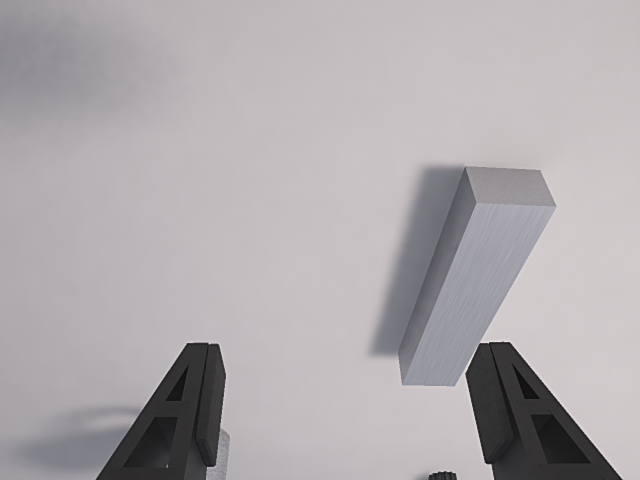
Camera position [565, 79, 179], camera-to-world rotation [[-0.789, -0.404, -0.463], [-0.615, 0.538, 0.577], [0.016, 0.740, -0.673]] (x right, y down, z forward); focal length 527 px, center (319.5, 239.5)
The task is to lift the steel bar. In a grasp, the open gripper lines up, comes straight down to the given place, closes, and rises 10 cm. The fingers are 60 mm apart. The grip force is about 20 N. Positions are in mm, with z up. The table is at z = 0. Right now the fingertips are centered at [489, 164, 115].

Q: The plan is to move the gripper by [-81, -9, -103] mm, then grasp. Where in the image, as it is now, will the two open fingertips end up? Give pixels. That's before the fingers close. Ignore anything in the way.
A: [422, 193] and [559, 194]

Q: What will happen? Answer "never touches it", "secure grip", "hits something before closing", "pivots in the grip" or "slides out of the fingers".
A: pivots in the grip

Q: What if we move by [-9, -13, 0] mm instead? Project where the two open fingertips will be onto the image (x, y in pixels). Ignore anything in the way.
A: [286, 348] and [540, 347]

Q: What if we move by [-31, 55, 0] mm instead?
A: [220, 456] and [403, 454]

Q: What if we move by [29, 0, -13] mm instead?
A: [119, 270] and [378, 270]
